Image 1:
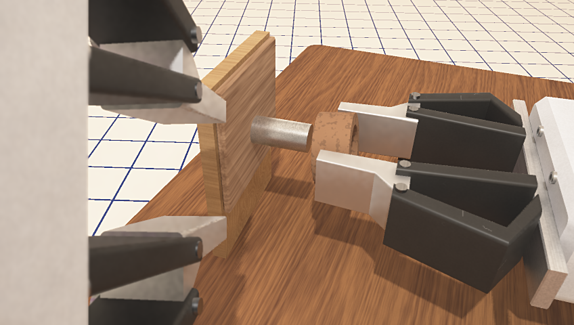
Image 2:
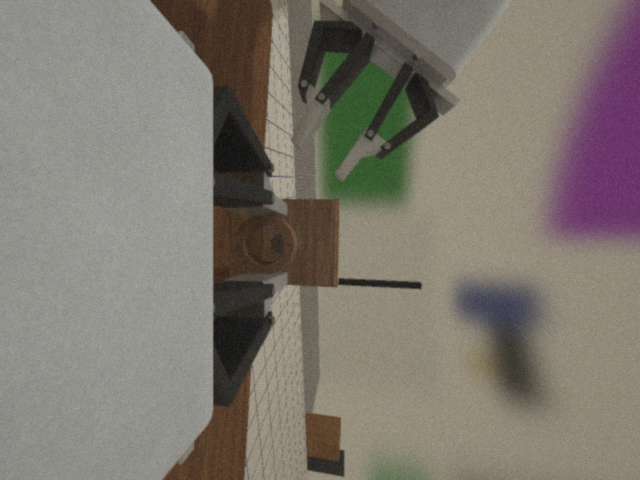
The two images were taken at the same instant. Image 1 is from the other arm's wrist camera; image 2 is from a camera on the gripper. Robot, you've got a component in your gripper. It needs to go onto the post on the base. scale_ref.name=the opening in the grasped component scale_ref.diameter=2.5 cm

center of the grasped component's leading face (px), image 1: [319, 149]
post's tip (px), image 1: [309, 138]
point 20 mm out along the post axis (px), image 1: [351, 145]
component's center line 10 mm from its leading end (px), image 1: [339, 150]
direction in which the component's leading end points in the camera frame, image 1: [-0.96, -0.05, 0.27]
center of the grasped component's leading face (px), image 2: [270, 243]
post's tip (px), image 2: [280, 243]
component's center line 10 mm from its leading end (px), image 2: [266, 244]
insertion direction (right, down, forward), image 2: [0.16, 0.01, 0.99]
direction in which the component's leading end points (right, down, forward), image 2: [0.03, -0.03, 1.00]
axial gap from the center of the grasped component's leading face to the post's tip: 0.0049 m
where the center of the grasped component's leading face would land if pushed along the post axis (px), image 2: [273, 243]
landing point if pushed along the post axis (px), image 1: [309, 147]
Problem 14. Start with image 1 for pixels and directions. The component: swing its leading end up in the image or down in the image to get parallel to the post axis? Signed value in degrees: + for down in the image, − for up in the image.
-7
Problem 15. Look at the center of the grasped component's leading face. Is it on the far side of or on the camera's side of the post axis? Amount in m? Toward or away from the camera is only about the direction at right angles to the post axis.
0.0031 m to the far side
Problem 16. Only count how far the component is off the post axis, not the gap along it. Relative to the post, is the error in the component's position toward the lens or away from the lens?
Away from the lens
